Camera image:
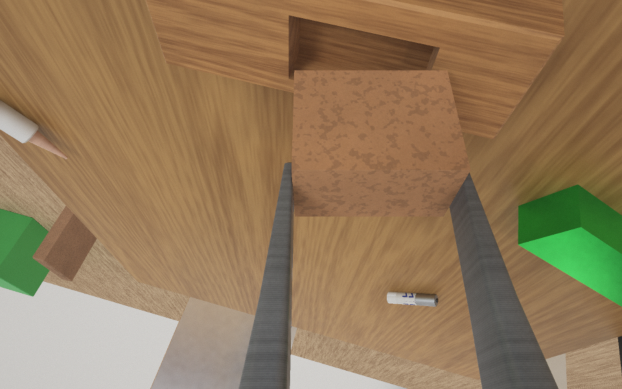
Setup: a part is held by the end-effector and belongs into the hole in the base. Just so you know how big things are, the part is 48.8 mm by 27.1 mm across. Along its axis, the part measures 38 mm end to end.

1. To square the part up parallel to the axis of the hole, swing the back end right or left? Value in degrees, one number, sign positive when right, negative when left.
-15

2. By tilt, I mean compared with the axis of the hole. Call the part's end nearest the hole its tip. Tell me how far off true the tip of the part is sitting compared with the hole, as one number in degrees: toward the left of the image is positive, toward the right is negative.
15°

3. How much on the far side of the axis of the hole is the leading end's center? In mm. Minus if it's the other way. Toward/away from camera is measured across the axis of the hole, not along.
5.3

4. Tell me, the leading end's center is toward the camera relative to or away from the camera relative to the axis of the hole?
away

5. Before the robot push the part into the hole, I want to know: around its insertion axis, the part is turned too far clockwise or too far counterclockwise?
Too far counterclockwise

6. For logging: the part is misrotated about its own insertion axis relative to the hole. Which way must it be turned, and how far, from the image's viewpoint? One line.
clockwise 3 degrees

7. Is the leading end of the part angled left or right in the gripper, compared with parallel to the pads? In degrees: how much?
0°

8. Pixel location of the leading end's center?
[366, 100]

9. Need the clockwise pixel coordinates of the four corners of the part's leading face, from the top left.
[294, 70], [447, 70], [427, 125], [296, 125]

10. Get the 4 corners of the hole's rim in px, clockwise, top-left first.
[288, 15], [440, 47], [416, 108], [288, 78]

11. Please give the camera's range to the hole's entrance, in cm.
15.3 cm

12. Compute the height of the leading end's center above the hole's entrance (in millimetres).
9.8 mm

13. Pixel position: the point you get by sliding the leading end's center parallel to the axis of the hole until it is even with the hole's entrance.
[371, 80]

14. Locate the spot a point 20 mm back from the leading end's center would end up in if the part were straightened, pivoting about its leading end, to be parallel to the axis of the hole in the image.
[354, 144]

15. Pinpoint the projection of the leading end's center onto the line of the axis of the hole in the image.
[351, 84]

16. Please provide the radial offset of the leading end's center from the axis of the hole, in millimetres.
8.3 mm
